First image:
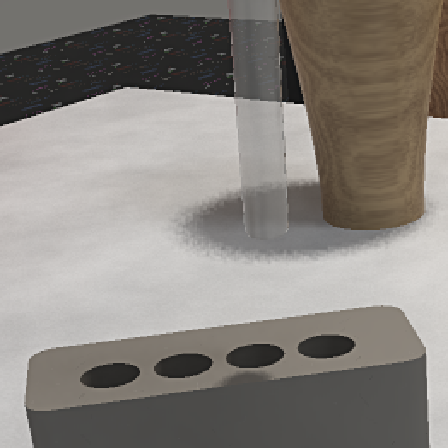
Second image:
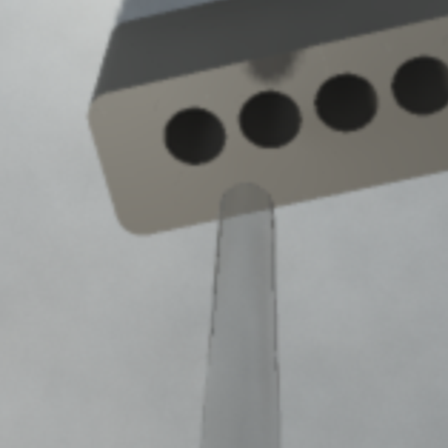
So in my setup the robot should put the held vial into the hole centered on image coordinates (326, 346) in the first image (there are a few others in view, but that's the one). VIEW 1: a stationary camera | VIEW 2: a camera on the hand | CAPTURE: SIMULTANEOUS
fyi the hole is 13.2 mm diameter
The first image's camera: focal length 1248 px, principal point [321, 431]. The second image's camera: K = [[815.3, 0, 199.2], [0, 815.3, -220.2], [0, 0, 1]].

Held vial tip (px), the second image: [246, 205]
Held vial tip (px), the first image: [266, 231]
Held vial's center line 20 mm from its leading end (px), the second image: [244, 287]
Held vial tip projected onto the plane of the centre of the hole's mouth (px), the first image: [279, 358]
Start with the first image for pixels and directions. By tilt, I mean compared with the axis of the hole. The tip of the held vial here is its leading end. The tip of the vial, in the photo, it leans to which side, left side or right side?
left
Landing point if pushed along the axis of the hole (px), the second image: [242, 110]
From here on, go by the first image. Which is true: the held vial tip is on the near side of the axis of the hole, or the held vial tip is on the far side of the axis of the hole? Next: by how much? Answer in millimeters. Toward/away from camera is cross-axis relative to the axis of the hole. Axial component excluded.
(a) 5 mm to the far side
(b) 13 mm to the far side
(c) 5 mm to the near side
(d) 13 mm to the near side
c
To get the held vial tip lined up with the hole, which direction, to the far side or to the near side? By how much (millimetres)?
5 mm to the far side
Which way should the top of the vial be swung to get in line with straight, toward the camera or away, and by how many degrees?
Away from the camera, 4°
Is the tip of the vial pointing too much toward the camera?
No
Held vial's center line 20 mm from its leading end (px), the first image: [261, 140]
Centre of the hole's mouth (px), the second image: [194, 136]
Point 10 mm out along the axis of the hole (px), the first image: [322, 305]
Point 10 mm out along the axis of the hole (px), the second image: [193, 166]
